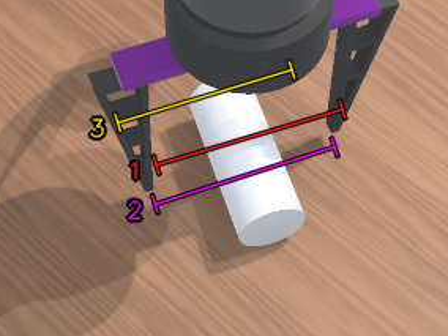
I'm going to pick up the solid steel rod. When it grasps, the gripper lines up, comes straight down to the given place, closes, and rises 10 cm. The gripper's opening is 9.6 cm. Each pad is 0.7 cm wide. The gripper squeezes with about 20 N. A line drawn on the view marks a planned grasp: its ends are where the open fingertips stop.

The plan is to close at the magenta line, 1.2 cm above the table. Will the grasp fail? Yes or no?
No
